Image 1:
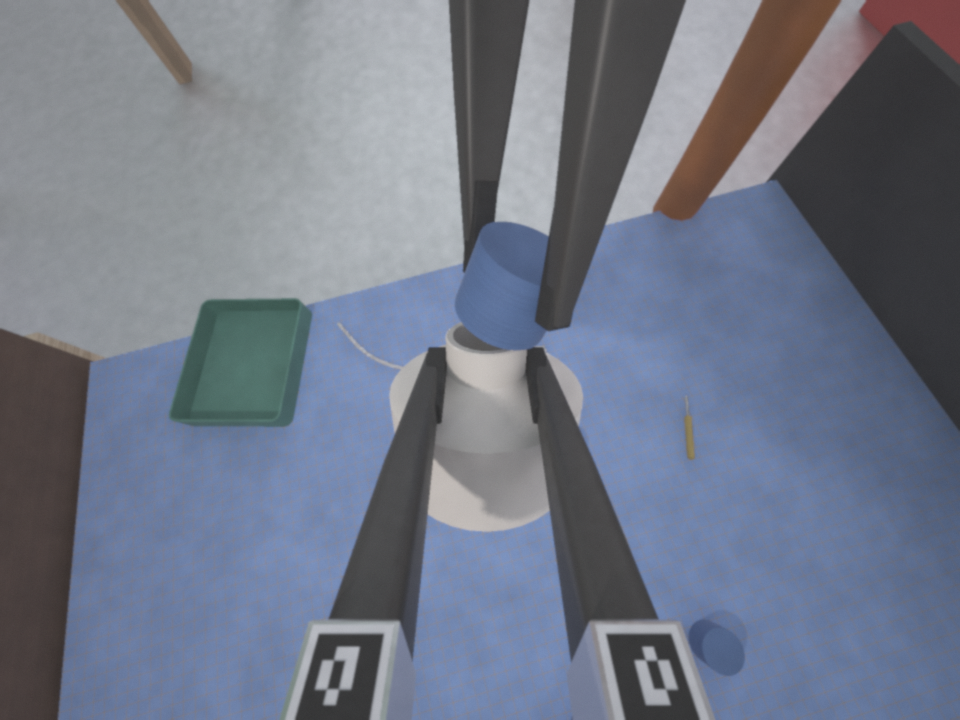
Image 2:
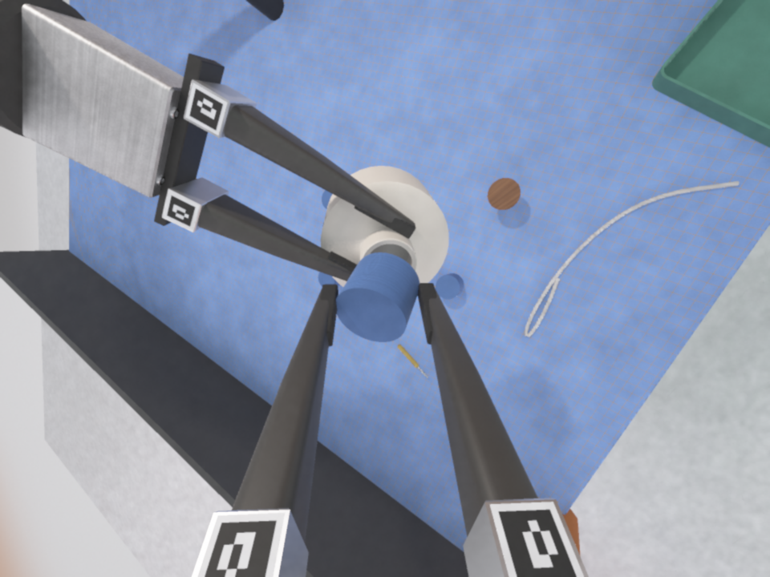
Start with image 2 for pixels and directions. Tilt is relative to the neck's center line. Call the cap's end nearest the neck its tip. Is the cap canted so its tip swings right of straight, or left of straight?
Right
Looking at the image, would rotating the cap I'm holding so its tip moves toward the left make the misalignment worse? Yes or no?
No
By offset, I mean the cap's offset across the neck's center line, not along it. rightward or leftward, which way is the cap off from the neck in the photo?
leftward
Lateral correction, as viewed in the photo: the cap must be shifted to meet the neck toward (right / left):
Right
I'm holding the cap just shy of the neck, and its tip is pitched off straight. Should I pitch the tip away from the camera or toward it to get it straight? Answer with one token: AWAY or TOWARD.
AWAY
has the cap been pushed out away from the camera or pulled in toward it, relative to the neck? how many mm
pushed out away from the camera, 4.8 mm
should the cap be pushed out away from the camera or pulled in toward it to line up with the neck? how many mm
pulled in toward the camera, 4.8 mm
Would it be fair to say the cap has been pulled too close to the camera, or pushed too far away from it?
pushed
